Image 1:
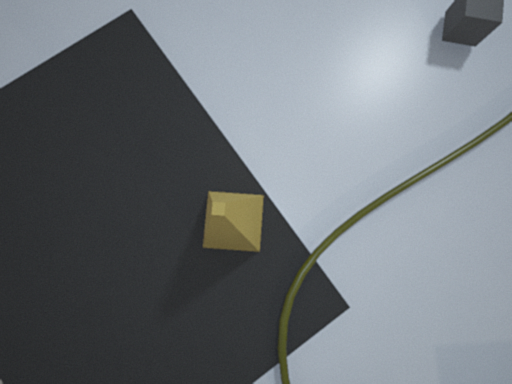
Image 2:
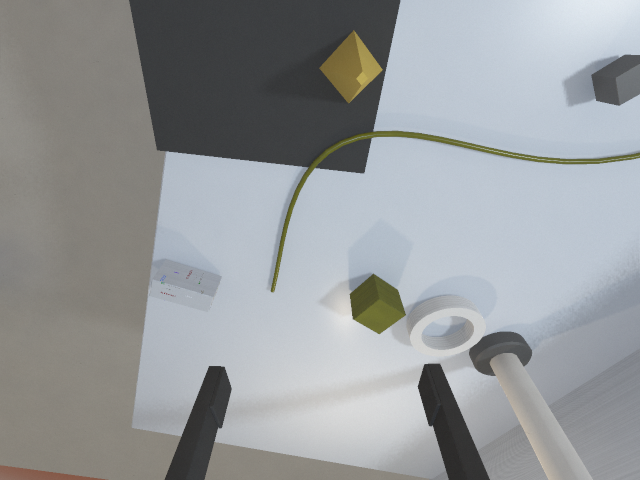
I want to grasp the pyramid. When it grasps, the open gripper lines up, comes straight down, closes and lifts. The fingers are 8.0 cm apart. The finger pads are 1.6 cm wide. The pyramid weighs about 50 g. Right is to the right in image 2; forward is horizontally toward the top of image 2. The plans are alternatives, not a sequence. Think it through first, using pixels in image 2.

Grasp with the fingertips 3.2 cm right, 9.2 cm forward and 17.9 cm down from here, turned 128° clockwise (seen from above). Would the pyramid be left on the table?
Open fingertips: [331, 125] and [403, 27]
Their height above the table: 6.3 cm
Way in: clear.
The fingers overlap it by 2.2 cm from their tips.
Width at the pads: 1.6 cm
Once gripped, the pads press on it about 15° from head-on.
Weight: about 50 g
Center of mass: [353, 71], 0.3 cm horizontally from the middle of where it's gripped
The pads can hold that.
Answer: No

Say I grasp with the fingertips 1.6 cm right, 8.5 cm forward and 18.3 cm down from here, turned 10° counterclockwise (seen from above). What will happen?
Open fingertips: [292, 101] and [395, 79]
Their height above the table: 5.8 cm
Way in: clear.
The fingers overlap it by 2.7 cm from their tips.
They meet a corner or a slope.
That's too steep for friction to hold.
Answer: It slips out as the fingers close.
